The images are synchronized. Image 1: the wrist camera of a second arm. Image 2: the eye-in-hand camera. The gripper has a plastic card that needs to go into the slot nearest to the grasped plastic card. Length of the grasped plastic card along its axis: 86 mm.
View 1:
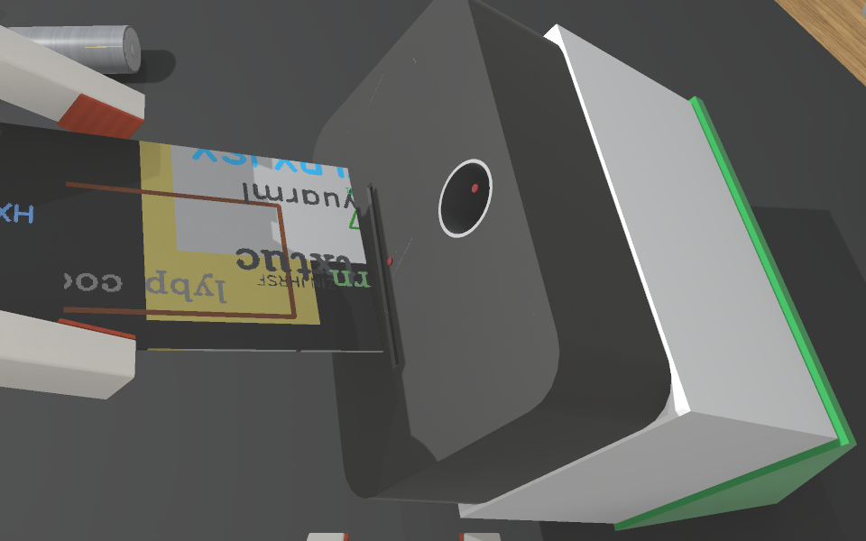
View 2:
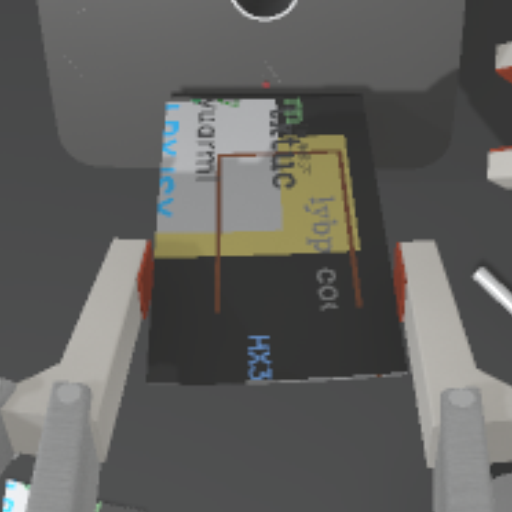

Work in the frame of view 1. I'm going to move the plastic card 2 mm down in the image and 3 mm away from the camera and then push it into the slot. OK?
Not yet. Swing the plastic card's back end 10° up in the image and 7° toward the camera, pivoting on its leading end. Then make that move, and guide it straight in.
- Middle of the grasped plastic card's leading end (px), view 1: x=364, y=254
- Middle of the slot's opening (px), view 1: x=381, y=269
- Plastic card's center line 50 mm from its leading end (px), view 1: x=156, y=239
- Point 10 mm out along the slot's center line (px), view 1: x=349, y=260
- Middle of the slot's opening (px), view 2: x=266, y=96
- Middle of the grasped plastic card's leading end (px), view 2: x=264, y=99
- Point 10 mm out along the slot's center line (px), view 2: x=265, y=115
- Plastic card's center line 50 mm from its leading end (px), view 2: x=270, y=245
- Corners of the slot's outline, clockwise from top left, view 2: x=175, y=93, x=358, y=94, x=357, y=98, x=175, y=97
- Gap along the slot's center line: 8 mm
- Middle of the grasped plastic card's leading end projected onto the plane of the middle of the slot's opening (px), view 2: x=265, y=85
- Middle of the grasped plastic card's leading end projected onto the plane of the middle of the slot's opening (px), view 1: x=390, y=261
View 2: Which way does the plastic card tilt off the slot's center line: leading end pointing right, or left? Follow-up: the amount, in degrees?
Left, 4°
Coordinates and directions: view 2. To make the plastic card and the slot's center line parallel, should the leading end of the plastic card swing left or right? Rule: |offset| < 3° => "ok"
Right
